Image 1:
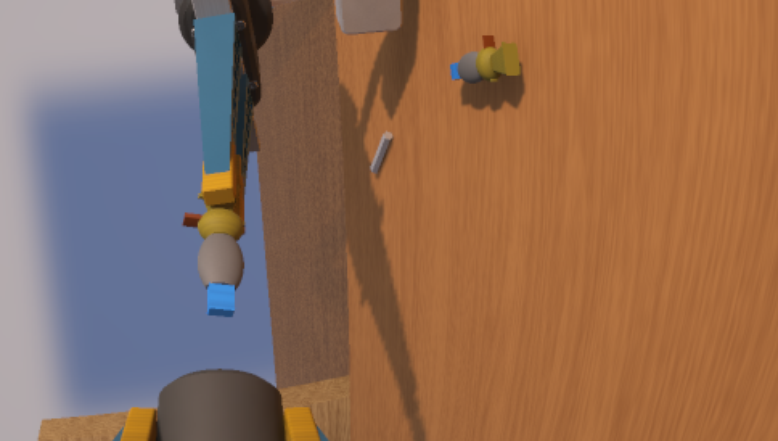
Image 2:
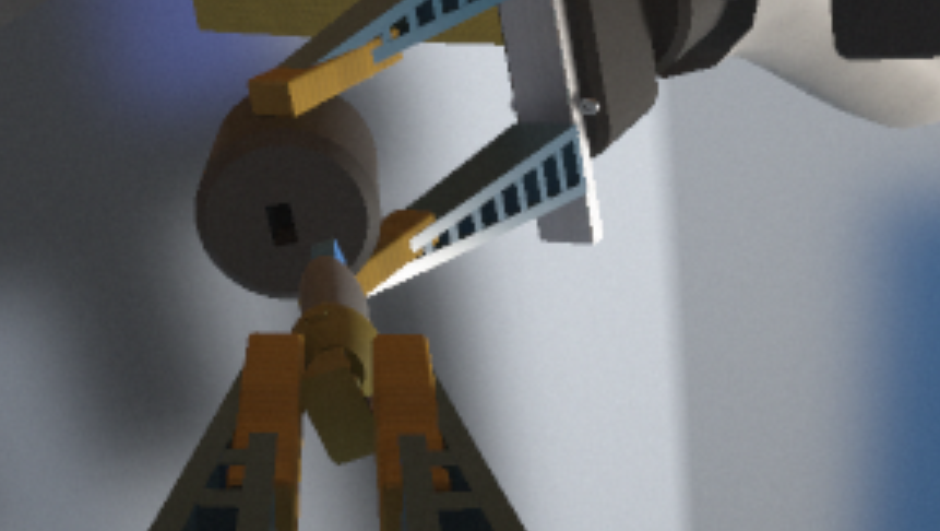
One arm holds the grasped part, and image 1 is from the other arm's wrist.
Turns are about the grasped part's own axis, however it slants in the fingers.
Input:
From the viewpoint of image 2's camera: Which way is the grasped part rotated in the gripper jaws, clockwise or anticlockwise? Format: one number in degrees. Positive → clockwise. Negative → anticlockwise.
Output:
-22
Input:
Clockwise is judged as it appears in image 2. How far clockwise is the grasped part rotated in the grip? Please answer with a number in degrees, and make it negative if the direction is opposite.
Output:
-22
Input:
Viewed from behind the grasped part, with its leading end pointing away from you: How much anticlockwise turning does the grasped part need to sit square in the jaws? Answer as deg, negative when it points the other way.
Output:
-22
